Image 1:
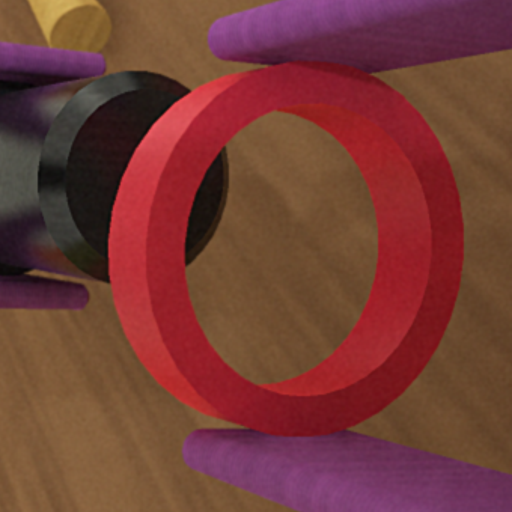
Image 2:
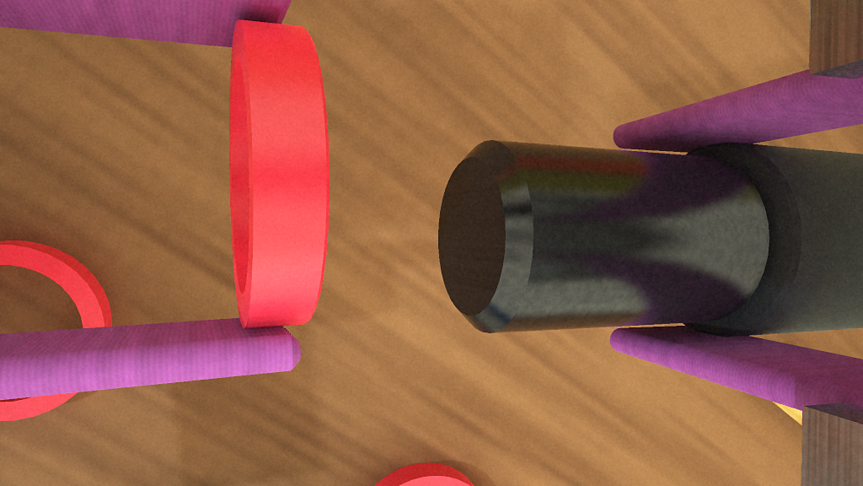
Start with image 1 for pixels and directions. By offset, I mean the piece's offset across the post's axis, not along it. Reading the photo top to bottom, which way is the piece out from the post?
Toward the bottom
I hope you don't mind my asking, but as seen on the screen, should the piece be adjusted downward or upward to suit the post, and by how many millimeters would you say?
Upward, 5.7 mm
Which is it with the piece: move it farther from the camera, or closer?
Move it closer to the camera, 0.6 mm.
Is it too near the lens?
No
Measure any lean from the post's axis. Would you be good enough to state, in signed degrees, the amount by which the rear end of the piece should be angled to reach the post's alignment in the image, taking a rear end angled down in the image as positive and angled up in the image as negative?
+2°
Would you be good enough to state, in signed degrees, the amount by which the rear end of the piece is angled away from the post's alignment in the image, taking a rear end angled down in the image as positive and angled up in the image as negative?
-2°
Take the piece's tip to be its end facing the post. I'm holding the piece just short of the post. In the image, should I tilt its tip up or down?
Up
